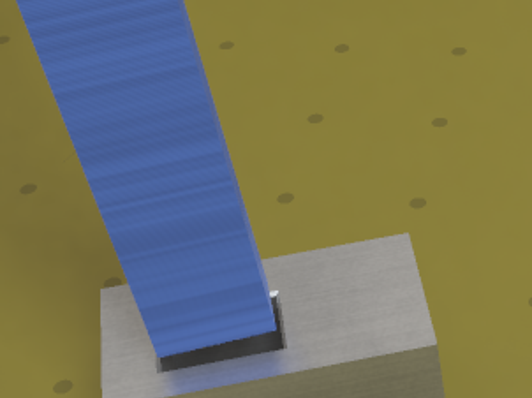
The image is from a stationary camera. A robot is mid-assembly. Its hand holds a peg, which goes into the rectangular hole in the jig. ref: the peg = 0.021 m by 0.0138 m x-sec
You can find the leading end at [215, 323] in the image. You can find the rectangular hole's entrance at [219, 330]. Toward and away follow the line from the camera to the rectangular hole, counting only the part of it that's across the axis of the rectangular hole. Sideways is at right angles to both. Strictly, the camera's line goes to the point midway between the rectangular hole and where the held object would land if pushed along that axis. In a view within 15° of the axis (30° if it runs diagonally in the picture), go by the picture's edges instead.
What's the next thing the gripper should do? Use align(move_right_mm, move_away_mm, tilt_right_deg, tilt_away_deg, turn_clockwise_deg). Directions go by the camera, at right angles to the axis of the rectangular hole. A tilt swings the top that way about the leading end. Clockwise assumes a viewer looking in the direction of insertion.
align(0.3, 0.0, 1, -2, 2)

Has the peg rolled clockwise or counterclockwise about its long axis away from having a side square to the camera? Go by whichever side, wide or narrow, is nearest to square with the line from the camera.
clockwise
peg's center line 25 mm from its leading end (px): [177, 213]
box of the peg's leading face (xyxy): [161, 291, 270, 356]
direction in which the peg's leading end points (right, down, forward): [0.07, 0.69, 0.72]
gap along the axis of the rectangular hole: 2 mm
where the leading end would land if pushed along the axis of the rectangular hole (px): [217, 331]
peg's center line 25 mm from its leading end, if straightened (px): [182, 214]
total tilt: 2°
